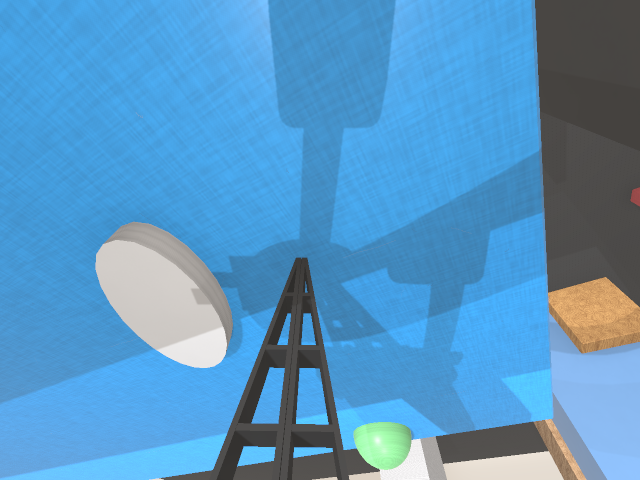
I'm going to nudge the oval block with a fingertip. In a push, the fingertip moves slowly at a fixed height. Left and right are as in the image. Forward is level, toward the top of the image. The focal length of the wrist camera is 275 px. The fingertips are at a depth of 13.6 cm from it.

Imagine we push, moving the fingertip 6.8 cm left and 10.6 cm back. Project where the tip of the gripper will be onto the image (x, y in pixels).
(215, 370)

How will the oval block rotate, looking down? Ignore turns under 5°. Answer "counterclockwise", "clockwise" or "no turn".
no turn

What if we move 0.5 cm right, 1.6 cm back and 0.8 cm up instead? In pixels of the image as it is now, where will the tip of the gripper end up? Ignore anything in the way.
(312, 300)

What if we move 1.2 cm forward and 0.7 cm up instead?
(300, 256)
